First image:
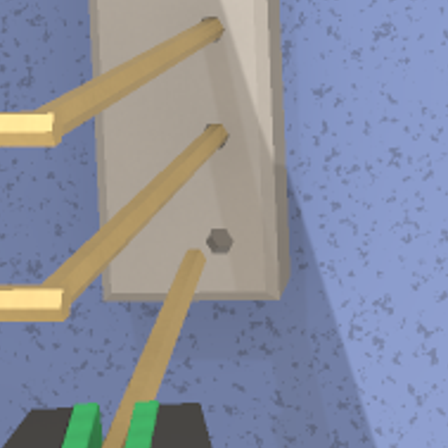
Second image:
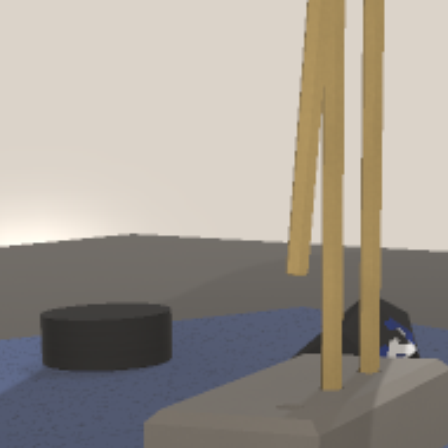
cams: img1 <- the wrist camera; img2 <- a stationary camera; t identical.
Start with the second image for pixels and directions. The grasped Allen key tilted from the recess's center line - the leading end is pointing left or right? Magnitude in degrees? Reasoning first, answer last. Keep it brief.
Leading end at (296, 274)
30 mm back along its center line: (315, 42)
If it were straight, that would be at (296, 42)
The difference has a component of 18.9 px right
At about 7.87 px/mm, that's 18.9 / 7.87 = 2.4 mm
Its rear end leans asin(2.4 / 30) = 5° that way, so its leading end points left
Answer: left, 5°

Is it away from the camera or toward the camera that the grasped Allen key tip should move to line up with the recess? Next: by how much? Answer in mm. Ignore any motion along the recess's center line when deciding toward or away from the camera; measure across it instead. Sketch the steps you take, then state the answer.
The second image: leading end at (296, 274), recess at (289, 407)
The first image: leading end at (194, 259), recess at (219, 241)
Let g be the gap along the axis, d the offset away from the second image's camera, and s the offset to the right in the second image
s ≈ 1.0 mm
In the second image it looks 18.0 mm out along the axis: 0.98 g + 0.19 d = 18.0
In the first image it looks -1.3 mm across the axis (right is positive): -0.87 d + 0.5 s = -1.3
Solving: g = 18.0 mm, d = 2.1 mm
Answer: toward, 2.1 mm

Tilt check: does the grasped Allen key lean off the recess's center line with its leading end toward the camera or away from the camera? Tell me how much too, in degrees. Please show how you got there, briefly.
If it were straight, the grasped Allen key would be seen about 84° from end-on
It's seen about 82° from end-on
Its rear end leans 84 - 82 = 2° toward the camera, so its leading end points away from the camera
Answer: away, 2°

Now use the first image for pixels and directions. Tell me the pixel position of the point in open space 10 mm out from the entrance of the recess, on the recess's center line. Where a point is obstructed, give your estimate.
(206, 260)

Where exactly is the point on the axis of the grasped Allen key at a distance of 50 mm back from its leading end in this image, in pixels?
(135, 405)

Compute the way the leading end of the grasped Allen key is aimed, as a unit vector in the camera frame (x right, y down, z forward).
[0.01, -0.06, 1.00]

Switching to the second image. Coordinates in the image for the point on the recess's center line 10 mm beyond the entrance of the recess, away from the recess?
(289, 334)

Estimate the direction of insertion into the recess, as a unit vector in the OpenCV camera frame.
[0.05, 0.96, 0.26]

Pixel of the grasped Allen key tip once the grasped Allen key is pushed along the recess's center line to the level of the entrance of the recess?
(296, 404)

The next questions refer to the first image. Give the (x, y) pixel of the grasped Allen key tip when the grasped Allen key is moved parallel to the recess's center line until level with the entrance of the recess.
(219, 225)
